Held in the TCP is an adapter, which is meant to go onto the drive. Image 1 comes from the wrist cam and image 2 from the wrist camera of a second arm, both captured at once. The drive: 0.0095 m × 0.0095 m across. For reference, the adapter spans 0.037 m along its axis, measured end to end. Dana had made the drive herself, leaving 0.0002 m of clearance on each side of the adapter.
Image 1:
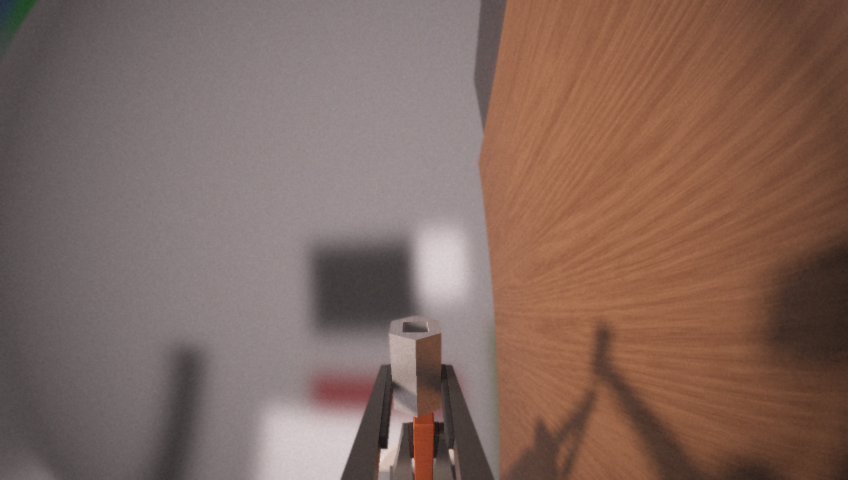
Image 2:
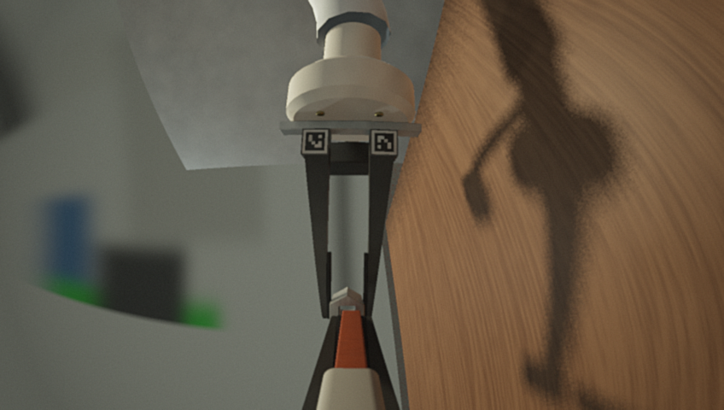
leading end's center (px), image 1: [417, 401]
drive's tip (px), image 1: [423, 418]
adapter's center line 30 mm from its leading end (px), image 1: [415, 343]
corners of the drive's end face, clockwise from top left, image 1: [414, 412], [432, 412], [432, 423], [414, 424]
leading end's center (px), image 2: [346, 314]
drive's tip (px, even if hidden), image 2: [351, 318]
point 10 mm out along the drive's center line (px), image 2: [351, 313]
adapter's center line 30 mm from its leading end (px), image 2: [347, 304]
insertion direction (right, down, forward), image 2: [0.04, -0.13, -0.99]
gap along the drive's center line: 10 mm
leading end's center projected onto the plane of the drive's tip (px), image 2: [346, 319]
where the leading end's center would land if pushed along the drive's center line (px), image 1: [417, 417]
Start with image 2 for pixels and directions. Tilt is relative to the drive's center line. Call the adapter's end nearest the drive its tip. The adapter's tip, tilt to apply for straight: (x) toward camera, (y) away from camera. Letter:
y
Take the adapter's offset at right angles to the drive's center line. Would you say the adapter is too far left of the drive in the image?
Yes
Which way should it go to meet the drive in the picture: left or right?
Right
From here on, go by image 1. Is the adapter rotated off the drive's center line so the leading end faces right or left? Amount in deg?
right, 1 deg
